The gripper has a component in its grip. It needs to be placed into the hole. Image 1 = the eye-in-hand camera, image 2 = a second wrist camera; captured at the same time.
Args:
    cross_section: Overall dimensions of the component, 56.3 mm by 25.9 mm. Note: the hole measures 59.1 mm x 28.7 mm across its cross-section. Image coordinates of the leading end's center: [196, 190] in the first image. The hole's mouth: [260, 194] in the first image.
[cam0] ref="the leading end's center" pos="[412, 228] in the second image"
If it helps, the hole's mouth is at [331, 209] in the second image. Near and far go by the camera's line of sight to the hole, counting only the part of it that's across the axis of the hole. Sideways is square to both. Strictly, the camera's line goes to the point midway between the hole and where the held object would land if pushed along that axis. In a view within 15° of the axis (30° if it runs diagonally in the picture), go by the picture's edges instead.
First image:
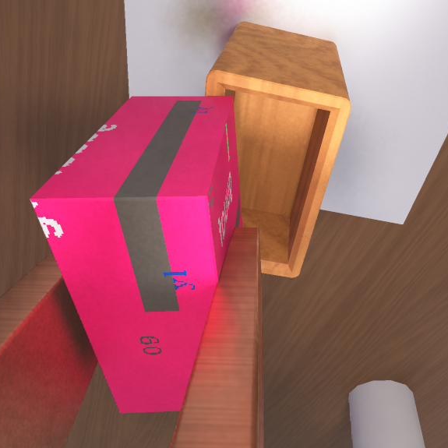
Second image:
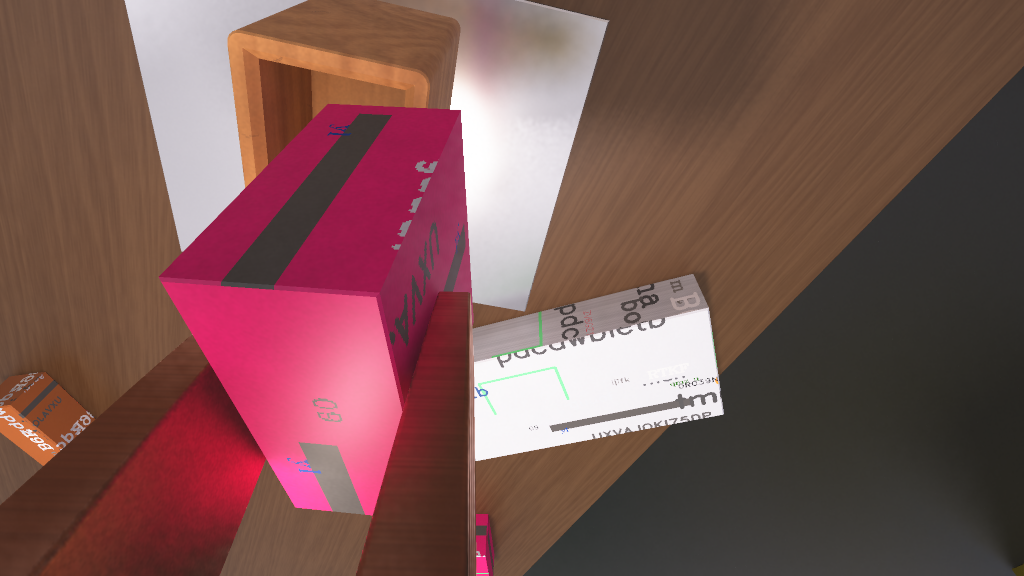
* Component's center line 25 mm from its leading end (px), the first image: [181, 240]
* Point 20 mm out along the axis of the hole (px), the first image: [254, 235]
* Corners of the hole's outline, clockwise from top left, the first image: [224, 91], [331, 114], [287, 268], [207, 254]
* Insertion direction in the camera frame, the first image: [0.03, -0.62, 0.79]
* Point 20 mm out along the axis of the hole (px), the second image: [300, 257]
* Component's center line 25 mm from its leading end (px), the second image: [380, 302]
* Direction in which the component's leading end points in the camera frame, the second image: [0.10, -0.65, 0.75]
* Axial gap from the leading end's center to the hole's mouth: 3.1 mm
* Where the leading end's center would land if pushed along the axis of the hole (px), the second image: [414, 221]
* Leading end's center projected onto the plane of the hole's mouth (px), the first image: [198, 185]
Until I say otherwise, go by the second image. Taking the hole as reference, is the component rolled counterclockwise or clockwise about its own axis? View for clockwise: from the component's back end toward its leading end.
Counterclockwise
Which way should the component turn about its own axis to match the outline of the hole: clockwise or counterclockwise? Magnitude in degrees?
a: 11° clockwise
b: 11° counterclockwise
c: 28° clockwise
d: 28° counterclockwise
a
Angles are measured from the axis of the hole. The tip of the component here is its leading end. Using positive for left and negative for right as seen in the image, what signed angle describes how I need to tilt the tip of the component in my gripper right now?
2°
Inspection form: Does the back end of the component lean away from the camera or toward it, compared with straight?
The back end leans 6° away from the camera.
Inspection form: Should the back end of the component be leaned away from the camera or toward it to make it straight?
The back end should be leaned 6° toward the camera.
